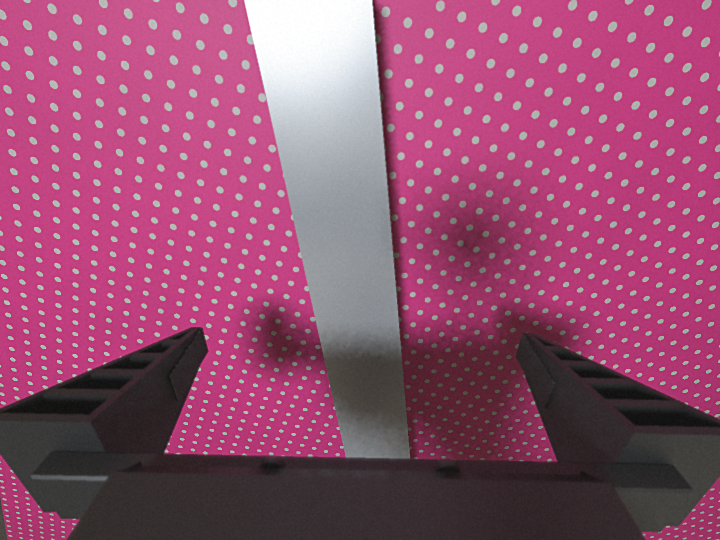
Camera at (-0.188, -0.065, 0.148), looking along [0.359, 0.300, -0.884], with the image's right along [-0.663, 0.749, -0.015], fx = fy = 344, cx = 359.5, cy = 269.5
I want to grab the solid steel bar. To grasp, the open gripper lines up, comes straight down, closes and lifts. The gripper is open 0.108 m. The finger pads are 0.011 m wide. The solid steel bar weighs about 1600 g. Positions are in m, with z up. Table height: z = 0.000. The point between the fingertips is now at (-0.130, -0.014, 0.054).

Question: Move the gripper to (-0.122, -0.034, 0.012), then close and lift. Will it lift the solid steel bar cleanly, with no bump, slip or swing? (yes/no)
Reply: no
